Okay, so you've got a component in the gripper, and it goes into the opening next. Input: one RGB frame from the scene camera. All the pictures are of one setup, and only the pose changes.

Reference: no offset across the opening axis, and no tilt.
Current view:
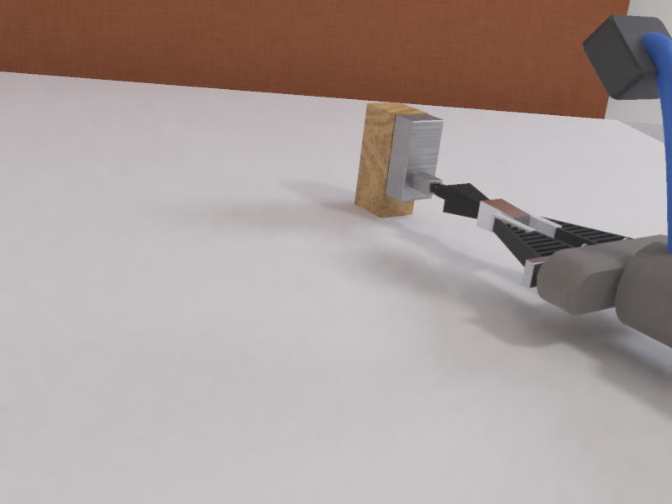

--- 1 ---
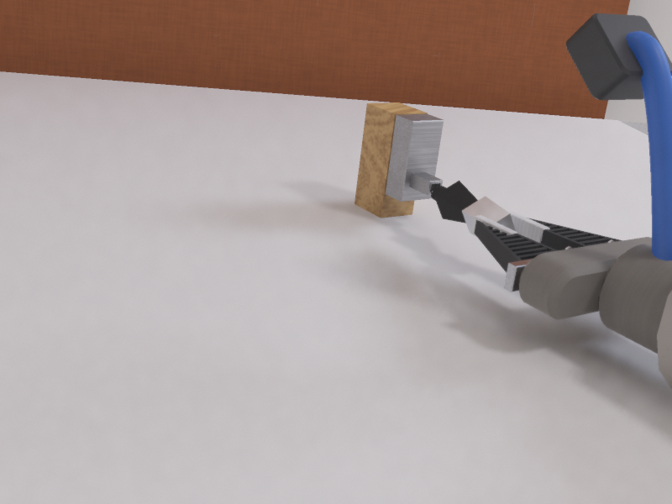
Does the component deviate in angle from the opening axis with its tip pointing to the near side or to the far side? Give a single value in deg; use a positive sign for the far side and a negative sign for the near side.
9
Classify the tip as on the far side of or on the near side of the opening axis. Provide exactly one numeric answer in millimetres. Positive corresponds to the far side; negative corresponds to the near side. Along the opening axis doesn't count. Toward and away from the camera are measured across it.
-2.5
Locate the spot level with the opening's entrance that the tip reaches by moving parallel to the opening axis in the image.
[431, 189]

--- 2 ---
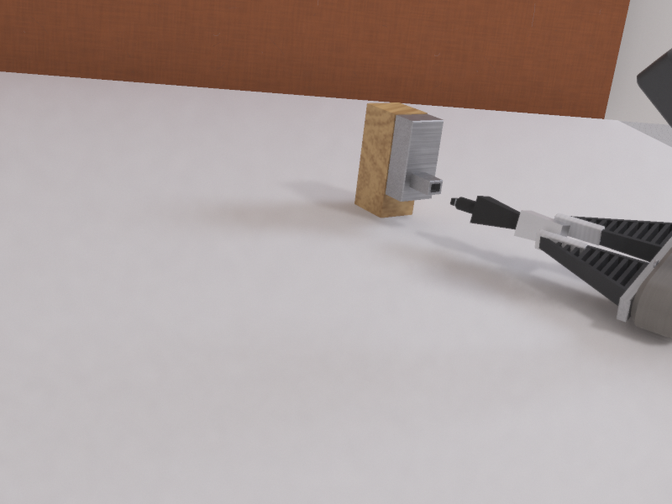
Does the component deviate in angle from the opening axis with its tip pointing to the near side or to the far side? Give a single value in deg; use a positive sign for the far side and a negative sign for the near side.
-19
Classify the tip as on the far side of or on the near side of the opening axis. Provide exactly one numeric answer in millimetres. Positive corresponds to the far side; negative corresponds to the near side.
6.9
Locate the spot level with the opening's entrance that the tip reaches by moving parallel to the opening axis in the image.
[440, 195]

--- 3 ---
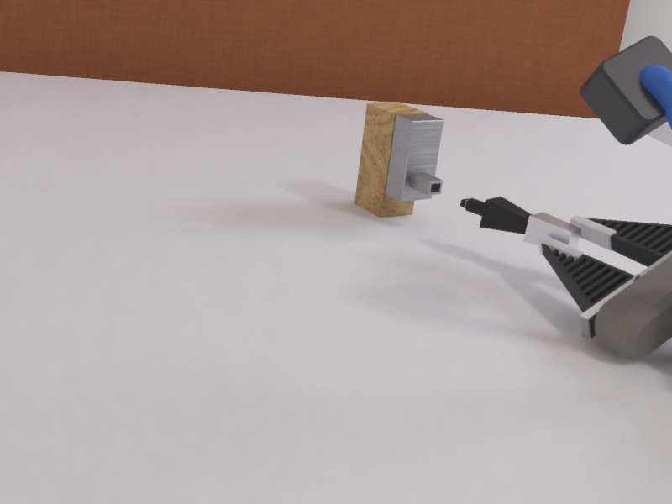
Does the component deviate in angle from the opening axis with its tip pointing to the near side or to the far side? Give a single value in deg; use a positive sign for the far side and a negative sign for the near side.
-16
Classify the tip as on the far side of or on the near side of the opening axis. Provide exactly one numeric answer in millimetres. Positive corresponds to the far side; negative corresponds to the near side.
1.1
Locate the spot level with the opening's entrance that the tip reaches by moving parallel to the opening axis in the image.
[436, 189]

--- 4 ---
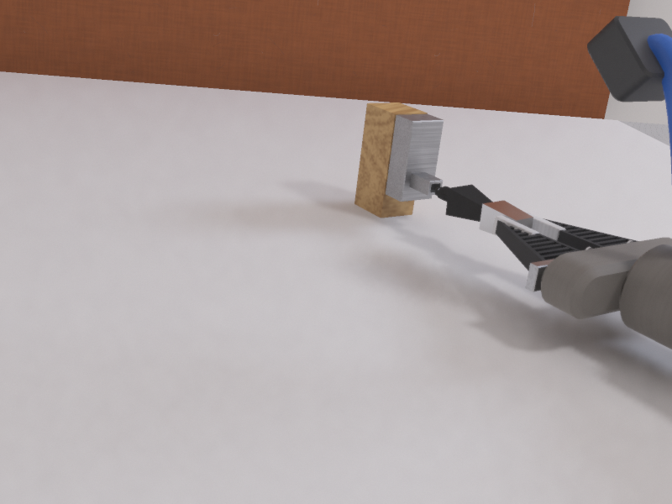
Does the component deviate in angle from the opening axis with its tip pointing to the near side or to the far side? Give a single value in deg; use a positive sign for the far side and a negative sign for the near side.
0
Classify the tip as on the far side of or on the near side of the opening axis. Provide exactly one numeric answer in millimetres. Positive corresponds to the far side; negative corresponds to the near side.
-1.5
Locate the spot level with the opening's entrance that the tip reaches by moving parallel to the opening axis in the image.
[433, 188]

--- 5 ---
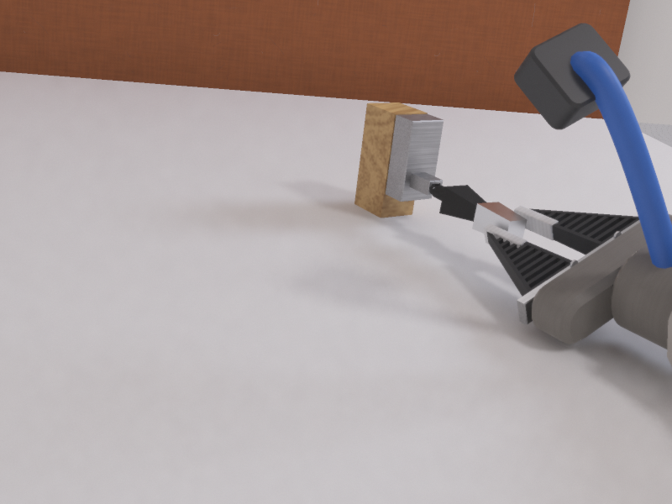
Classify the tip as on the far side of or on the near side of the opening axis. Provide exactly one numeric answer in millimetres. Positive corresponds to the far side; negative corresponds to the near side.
-1.5
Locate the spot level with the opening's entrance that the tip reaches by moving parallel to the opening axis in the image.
[433, 188]

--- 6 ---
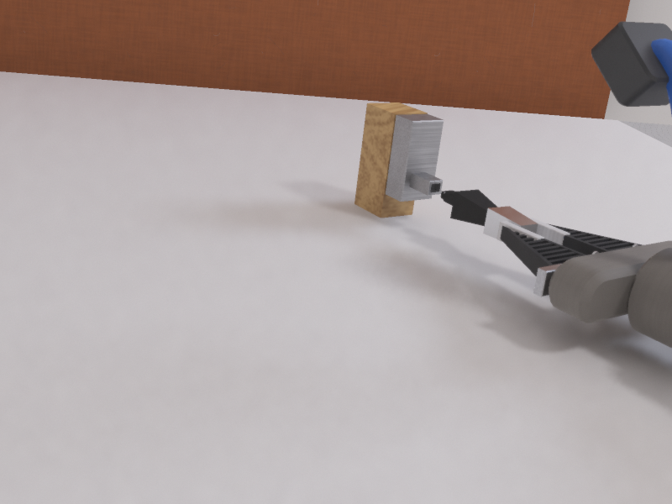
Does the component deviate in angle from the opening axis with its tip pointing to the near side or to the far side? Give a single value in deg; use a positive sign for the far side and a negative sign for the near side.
1
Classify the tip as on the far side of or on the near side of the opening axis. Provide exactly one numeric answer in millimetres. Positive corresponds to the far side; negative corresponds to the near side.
3.6
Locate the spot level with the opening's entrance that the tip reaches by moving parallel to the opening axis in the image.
[438, 191]

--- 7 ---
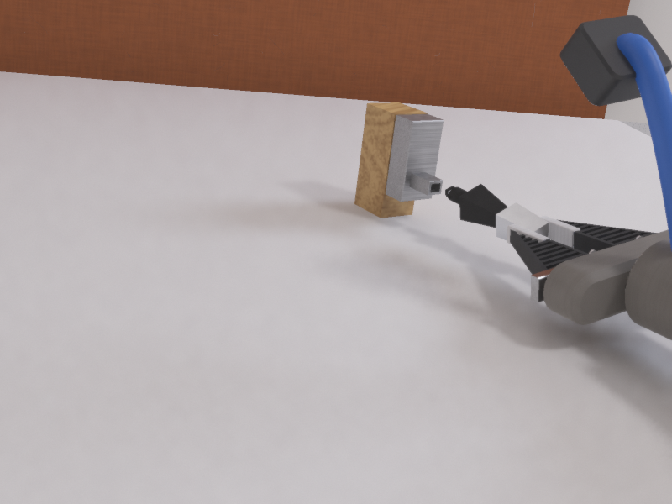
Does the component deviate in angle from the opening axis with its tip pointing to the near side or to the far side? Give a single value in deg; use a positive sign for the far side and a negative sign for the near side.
-6
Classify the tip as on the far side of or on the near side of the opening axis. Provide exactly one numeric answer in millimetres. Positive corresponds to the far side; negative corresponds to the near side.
4.4
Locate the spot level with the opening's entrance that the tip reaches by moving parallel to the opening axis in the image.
[441, 187]
